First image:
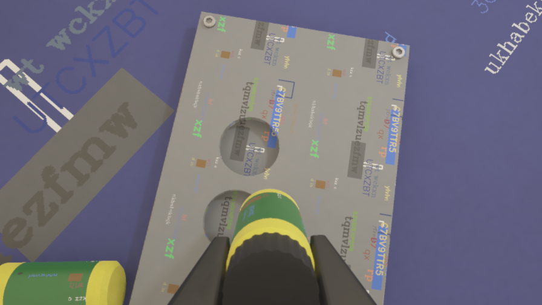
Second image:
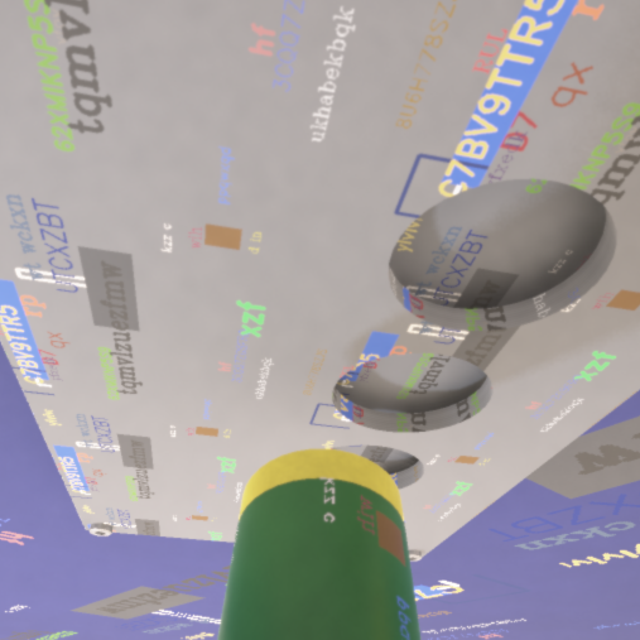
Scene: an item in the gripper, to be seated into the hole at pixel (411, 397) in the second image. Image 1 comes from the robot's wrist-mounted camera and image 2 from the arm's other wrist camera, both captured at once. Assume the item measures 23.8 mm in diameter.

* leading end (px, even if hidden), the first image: (269, 217)
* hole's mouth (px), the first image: (234, 221)
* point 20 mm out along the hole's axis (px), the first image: (230, 218)
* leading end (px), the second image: (321, 495)
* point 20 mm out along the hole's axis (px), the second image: (422, 516)
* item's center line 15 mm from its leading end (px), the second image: (320, 590)
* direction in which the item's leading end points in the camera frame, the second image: [0.02, -0.48, 0.87]
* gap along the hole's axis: 17 mm
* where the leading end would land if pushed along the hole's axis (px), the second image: (324, 395)
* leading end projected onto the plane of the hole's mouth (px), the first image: (269, 220)
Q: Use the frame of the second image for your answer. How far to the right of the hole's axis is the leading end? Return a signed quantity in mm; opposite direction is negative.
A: -15
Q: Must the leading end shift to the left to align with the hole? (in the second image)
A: no
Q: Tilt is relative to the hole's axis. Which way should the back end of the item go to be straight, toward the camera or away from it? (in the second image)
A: Away from the camera, by 21°.
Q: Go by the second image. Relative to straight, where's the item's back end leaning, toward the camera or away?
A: It's leaning toward the camera.
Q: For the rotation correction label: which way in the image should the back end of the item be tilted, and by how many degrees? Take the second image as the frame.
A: Left, 2°
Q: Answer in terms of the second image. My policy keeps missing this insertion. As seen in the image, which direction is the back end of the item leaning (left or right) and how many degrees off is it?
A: Right, 2 degrees
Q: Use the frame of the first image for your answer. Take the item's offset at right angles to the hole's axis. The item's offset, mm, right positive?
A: 15 mm
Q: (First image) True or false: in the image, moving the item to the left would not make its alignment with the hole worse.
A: True
